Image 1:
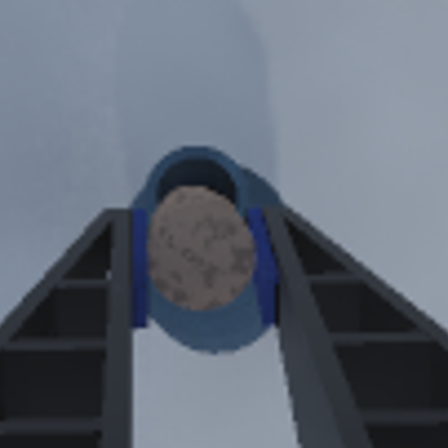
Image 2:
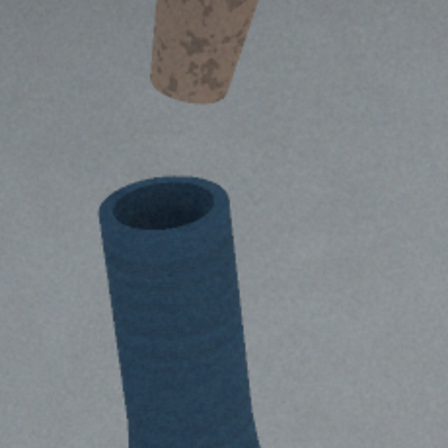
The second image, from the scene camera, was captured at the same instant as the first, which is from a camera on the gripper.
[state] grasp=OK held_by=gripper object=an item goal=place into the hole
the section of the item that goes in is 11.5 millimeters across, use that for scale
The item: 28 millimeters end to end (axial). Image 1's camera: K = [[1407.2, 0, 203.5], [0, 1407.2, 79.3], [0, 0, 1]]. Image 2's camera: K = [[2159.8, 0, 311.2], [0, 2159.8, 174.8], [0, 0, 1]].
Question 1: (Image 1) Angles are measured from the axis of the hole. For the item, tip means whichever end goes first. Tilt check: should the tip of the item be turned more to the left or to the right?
right
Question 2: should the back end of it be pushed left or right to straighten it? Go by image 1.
left
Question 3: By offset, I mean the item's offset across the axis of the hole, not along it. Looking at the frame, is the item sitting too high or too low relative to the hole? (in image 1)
Too low
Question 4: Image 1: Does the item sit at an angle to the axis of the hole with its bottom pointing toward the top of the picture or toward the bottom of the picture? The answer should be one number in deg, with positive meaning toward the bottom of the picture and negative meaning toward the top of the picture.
-16
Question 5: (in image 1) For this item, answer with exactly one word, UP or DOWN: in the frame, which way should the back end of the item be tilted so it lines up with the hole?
UP
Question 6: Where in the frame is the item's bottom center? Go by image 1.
(191, 218)
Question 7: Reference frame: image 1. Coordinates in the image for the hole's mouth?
(196, 197)
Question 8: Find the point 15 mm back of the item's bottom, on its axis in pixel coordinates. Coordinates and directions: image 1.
(196, 237)
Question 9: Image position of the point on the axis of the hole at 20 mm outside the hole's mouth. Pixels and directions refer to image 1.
(191, 174)
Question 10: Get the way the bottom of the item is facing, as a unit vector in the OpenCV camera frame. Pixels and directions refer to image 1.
[-0.05, -0.05, 1.00]
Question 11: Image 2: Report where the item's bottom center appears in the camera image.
(188, 84)
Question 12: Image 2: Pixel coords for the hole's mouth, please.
(163, 205)
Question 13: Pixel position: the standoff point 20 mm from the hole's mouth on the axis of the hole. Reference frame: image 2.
(143, 45)
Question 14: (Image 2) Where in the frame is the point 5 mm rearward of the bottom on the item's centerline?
(197, 44)
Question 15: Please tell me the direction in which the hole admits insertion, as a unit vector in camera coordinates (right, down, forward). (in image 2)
[0.08, 0.89, 0.45]
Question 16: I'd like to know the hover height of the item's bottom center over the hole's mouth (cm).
1.58
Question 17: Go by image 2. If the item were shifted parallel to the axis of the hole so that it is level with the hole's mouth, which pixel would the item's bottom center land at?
(203, 210)
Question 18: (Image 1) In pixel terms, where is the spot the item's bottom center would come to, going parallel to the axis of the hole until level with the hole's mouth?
(195, 232)
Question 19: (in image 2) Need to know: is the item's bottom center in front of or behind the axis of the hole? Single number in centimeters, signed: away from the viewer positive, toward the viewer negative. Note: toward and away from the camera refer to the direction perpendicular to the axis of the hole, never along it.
-0.25
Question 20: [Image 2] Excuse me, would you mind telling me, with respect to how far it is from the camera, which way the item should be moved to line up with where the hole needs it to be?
Farther from the camera
